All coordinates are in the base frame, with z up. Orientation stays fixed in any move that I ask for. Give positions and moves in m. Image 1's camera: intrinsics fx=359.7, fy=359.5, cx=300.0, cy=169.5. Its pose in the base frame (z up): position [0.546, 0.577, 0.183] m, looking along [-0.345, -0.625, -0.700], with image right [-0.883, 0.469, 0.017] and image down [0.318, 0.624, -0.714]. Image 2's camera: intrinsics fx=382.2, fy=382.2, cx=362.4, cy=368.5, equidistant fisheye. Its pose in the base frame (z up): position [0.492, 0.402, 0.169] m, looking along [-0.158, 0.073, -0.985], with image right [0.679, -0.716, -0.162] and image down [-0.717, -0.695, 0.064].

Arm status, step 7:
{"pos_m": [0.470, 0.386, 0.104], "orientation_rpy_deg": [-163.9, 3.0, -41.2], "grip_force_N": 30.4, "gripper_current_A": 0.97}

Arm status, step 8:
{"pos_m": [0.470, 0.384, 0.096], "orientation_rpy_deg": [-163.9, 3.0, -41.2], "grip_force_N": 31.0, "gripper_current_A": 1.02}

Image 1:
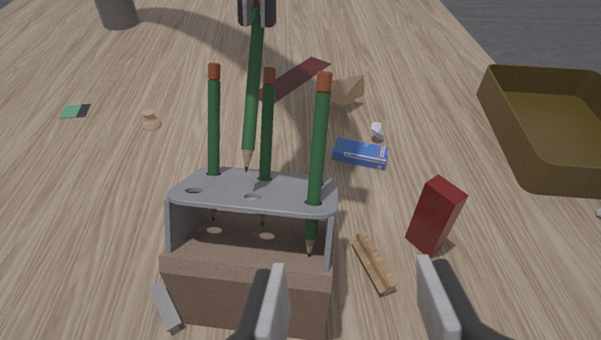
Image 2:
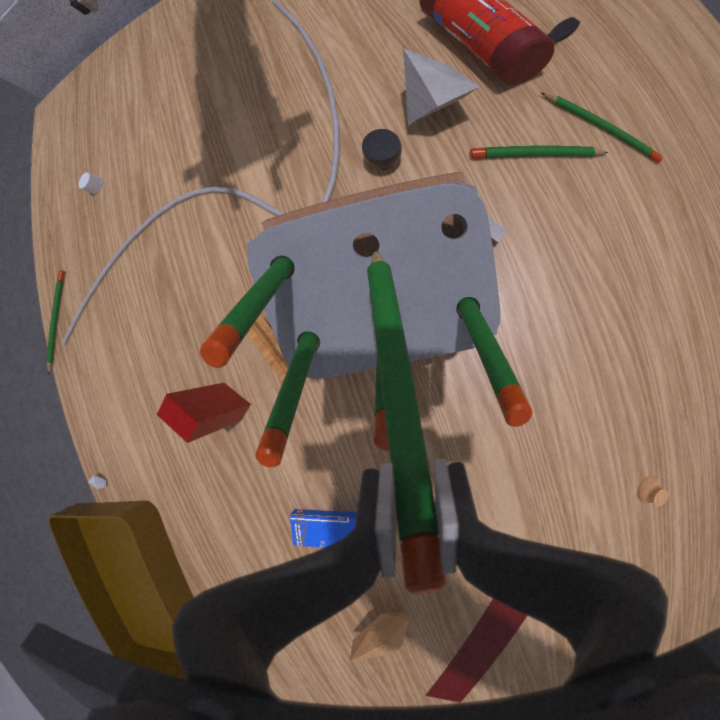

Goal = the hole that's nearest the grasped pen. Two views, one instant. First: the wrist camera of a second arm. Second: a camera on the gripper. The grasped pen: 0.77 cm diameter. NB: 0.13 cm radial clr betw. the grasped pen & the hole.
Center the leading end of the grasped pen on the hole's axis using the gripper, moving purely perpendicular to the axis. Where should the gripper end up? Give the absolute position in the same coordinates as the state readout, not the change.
[0.466, 0.386, 0.096]

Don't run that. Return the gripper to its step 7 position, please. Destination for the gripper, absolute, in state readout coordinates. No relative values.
[0.470, 0.386, 0.104]

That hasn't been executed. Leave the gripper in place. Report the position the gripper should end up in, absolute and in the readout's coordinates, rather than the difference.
[0.470, 0.384, 0.096]
